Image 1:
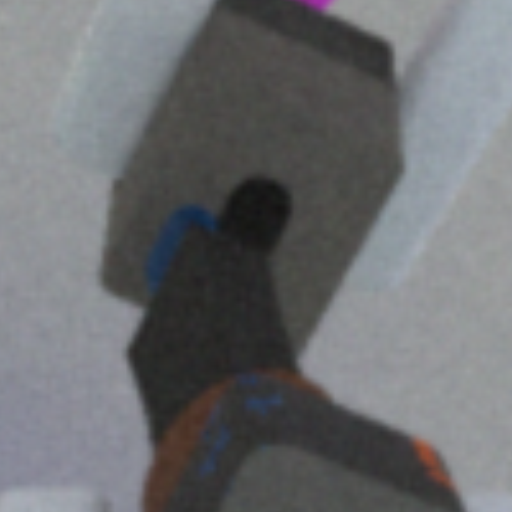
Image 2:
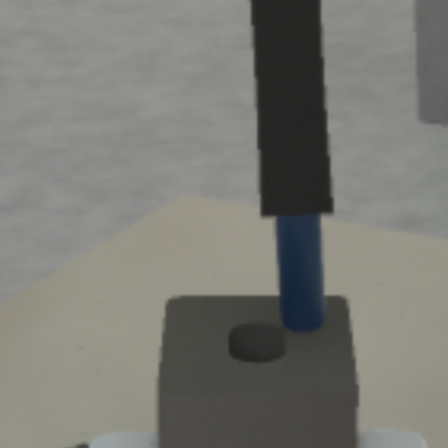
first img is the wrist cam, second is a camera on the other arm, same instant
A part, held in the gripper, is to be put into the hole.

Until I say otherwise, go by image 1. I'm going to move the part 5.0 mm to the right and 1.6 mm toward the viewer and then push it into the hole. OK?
Not yet. Swing the part's tail end 6° to the left and 7° away from the viewer, pivoting on its tip. Then make that move, and slide it straight in.
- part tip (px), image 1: [181, 247]
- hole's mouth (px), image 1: [250, 224]
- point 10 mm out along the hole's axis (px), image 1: [248, 282]
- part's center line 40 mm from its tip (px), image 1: [235, 448]
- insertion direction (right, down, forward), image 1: [0.03, -0.37, 0.93]
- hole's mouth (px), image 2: [257, 342]
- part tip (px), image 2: [302, 310]
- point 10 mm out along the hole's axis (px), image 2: [256, 235]
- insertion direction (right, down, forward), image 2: [0.00, 0.93, 0.36]
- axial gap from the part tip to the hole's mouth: 1.4 mm
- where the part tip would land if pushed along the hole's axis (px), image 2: [302, 325]
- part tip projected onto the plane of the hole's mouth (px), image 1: [181, 239]
